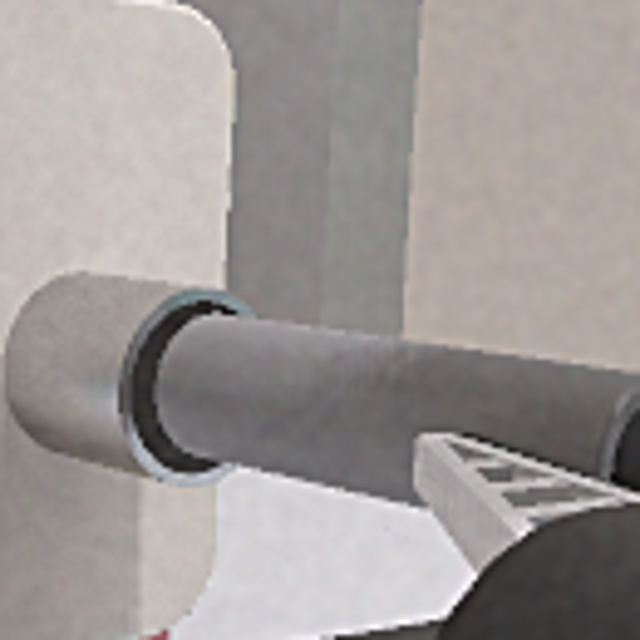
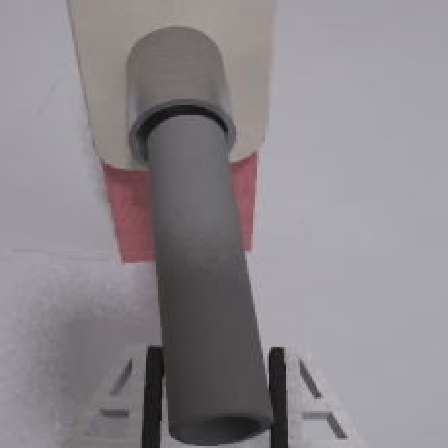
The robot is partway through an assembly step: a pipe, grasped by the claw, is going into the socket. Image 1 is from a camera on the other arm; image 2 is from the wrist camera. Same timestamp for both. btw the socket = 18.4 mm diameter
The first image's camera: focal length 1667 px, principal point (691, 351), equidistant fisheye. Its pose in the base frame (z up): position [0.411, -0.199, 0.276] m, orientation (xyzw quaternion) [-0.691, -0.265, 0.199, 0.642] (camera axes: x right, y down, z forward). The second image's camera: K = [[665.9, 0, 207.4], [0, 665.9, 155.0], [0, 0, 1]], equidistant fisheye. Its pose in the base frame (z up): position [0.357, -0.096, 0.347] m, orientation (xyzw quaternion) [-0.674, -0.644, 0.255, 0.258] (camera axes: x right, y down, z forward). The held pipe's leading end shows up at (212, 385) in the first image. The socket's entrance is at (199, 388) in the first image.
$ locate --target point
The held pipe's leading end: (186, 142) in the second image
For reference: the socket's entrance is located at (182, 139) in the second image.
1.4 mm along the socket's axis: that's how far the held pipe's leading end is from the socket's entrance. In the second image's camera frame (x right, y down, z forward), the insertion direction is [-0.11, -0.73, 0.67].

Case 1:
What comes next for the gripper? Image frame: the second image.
It's lined up and straight, so slide it straight in.
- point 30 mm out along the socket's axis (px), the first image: (398, 427)
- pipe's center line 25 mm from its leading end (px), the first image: (377, 416)
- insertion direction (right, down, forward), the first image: [-0.82, -0.11, 0.56]
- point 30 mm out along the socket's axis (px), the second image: (196, 268)
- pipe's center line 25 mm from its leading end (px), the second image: (199, 248)
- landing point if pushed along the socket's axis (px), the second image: (185, 137)
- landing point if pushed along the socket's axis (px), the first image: (204, 383)
